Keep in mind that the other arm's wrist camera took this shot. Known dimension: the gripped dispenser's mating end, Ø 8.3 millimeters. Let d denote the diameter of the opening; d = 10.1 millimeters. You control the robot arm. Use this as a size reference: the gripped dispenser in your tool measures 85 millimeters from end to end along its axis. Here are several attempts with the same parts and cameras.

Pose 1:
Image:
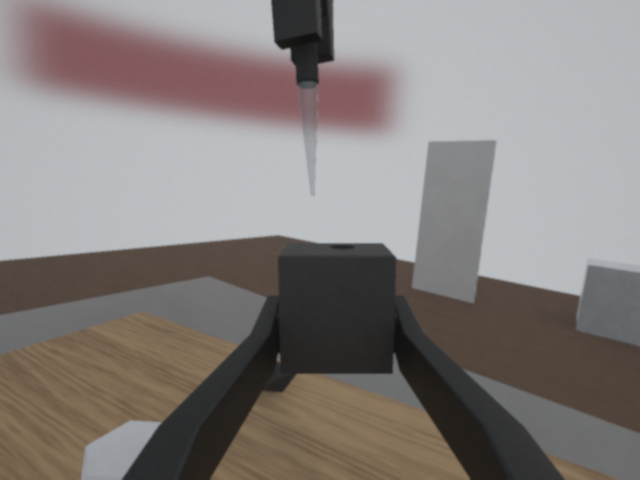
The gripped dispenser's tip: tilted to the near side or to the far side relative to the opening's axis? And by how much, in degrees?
6° to the near side

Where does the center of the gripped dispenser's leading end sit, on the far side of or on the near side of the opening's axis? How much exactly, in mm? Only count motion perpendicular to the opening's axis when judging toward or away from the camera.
2.0 mm to the far side

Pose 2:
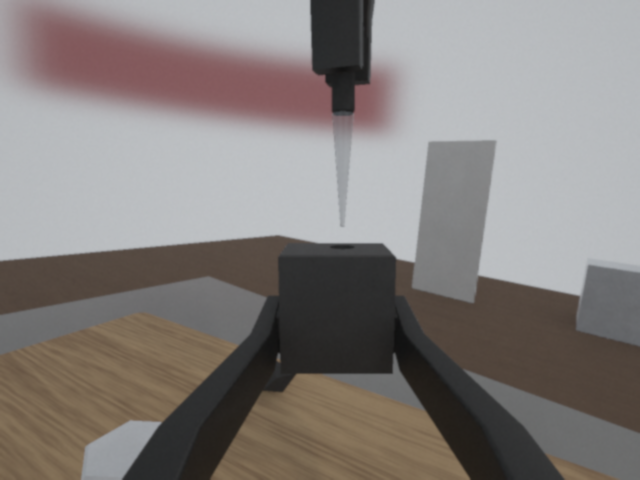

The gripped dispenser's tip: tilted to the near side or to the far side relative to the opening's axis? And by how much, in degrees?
0°

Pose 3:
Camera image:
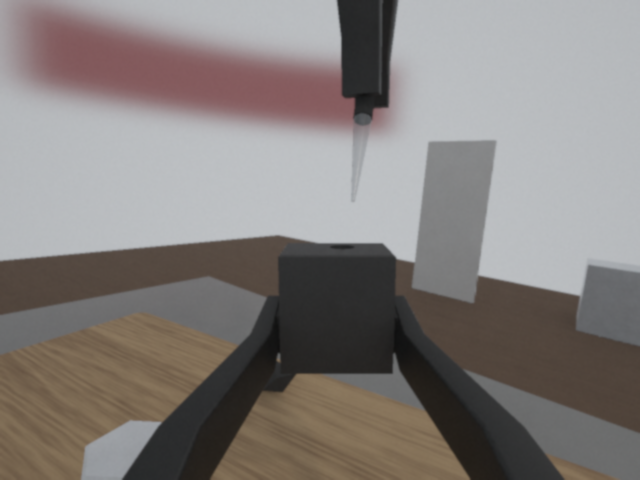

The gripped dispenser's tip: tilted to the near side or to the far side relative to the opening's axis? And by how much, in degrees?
34° to the near side
